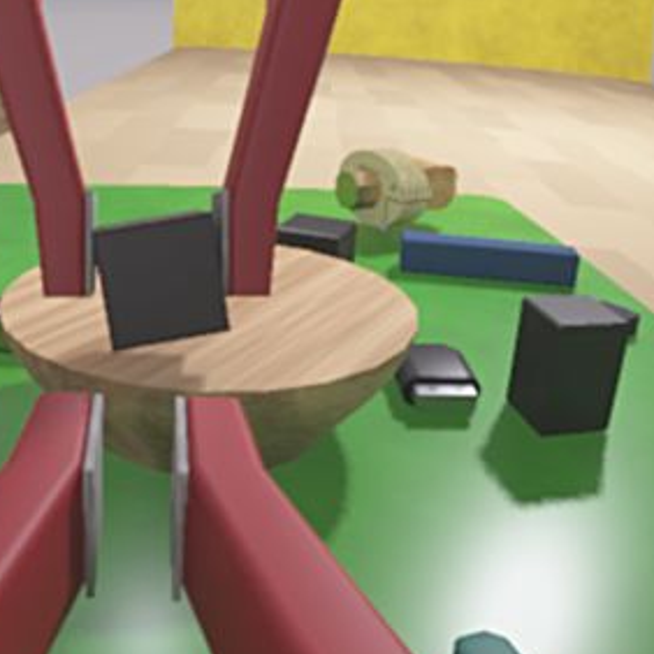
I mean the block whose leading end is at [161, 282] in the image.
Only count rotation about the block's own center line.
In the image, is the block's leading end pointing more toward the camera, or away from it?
toward
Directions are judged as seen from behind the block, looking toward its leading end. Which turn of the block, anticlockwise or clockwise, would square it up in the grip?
anticlockwise
